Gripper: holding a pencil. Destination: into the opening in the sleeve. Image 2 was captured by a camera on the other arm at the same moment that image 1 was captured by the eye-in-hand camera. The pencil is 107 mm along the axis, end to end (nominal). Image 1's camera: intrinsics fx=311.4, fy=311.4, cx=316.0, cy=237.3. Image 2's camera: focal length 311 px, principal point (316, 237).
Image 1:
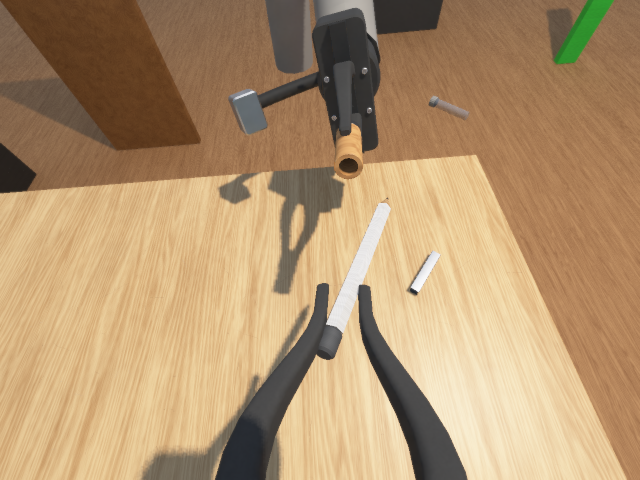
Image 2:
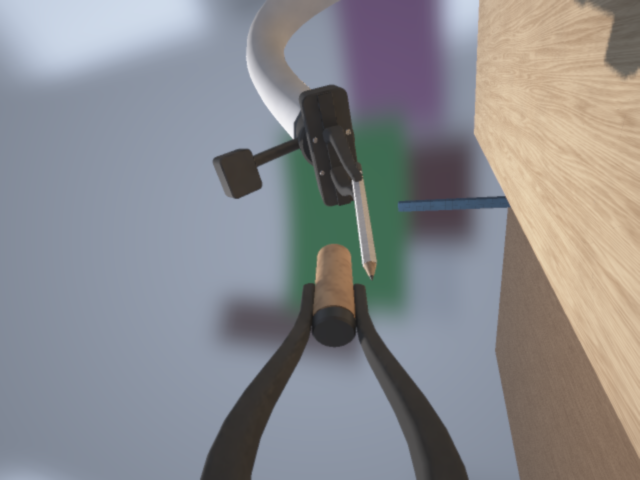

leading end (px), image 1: (387, 198)
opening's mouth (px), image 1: (348, 167)
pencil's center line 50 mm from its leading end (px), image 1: (364, 253)
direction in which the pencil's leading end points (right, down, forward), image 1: [0.38, -0.64, 0.67]
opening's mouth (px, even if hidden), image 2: (334, 257)
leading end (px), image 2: (372, 280)
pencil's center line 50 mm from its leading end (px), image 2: (363, 217)
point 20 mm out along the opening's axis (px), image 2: (334, 237)
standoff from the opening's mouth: 6.8 mm
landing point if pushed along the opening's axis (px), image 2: (373, 288)
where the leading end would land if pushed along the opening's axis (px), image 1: (386, 192)

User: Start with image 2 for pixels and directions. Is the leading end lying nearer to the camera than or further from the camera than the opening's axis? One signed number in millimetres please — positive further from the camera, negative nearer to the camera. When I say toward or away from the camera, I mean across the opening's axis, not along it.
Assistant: +22.7

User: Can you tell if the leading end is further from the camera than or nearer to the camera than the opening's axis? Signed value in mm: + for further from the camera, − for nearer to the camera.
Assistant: +22.7

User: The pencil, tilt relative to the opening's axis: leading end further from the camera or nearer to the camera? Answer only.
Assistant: further

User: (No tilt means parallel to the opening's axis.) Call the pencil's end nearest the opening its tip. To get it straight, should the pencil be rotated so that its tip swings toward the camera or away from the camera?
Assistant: Toward the camera

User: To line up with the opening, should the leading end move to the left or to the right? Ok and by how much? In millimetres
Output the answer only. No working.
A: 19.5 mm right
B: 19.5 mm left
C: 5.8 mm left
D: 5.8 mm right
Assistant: B
